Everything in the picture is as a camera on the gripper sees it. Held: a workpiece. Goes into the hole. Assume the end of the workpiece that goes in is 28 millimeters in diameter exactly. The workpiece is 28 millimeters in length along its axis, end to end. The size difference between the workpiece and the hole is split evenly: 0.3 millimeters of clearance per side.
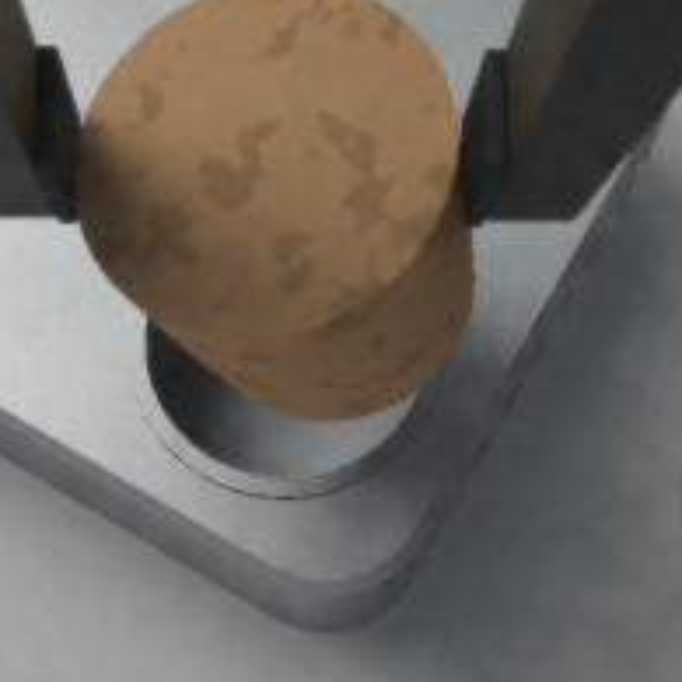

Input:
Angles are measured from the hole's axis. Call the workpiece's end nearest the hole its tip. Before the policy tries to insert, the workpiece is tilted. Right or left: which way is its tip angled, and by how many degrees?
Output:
Right, 12 degrees
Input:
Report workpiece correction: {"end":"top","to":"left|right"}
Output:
{"end":"top","to":"right"}
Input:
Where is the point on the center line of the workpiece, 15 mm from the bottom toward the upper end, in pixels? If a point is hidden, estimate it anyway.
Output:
[298, 221]
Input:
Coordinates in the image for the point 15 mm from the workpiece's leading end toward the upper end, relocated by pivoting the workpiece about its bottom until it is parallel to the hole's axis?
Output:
[335, 227]
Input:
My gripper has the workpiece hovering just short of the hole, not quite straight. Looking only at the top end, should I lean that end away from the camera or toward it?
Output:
Toward the camera.
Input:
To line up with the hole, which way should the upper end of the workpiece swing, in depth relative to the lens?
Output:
Toward the lens
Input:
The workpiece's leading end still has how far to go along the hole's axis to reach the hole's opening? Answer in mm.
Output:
17.1 mm
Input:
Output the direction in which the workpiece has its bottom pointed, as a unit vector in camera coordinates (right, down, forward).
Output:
[0.23, 0.34, 0.91]
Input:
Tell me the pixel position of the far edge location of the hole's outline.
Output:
[282, 207]
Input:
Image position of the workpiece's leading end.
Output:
[334, 287]
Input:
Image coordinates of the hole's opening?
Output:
[285, 339]
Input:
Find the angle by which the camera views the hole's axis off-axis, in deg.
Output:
17
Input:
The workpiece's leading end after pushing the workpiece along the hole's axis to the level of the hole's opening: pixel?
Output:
[333, 342]
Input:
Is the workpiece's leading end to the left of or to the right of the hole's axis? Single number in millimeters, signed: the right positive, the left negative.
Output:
4.8
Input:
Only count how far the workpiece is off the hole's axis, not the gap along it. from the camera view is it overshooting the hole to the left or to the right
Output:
to the right
